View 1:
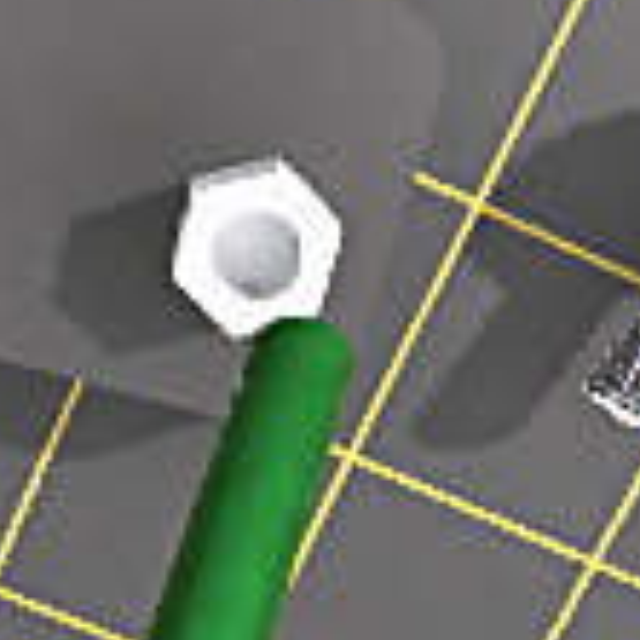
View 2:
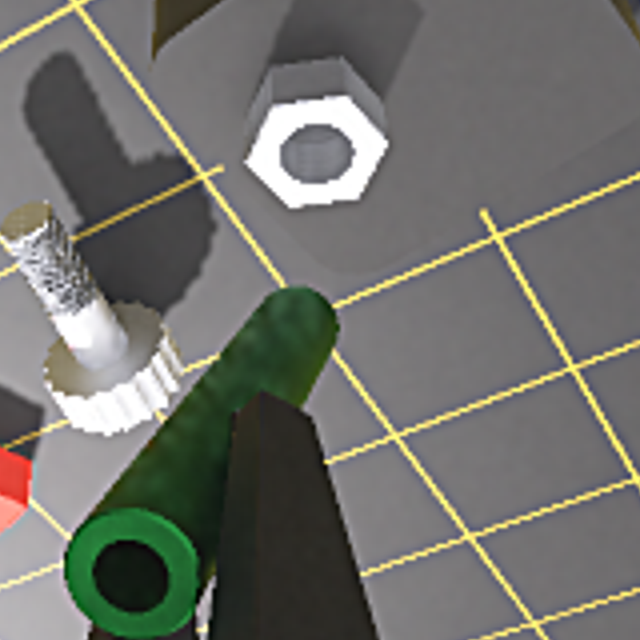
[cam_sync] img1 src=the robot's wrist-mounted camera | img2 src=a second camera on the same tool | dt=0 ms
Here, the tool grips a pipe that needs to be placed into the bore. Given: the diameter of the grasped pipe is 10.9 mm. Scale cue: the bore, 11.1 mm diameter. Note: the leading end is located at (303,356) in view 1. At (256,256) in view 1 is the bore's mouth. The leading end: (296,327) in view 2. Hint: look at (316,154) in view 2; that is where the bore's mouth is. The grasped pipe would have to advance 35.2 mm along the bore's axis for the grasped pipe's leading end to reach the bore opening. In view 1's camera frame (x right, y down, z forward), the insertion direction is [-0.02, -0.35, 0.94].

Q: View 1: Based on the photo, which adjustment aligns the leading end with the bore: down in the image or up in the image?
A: up

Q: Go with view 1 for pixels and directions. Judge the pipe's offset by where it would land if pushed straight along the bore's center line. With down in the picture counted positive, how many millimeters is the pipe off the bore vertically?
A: 3 mm

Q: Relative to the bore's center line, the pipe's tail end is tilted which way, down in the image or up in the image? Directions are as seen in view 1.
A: down

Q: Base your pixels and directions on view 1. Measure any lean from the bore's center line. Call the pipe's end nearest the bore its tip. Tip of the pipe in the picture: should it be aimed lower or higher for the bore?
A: lower

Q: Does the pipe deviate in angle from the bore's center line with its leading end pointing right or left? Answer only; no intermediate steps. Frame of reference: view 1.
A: right

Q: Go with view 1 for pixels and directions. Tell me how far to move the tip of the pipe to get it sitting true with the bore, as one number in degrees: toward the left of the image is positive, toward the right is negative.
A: 15.3°
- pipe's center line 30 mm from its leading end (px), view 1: (233,567)
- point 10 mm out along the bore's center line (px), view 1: (260,274)
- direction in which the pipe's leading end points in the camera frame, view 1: [0.25, -0.72, 0.65]
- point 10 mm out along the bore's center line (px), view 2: (320,197)
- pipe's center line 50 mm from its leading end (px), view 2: (211,455)
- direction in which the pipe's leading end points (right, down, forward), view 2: [0.22, -0.29, 0.93]
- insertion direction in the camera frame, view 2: [0.00, -0.72, 0.69]
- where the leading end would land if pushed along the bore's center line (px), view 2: (286,160)
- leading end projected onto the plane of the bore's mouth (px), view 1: (284,280)
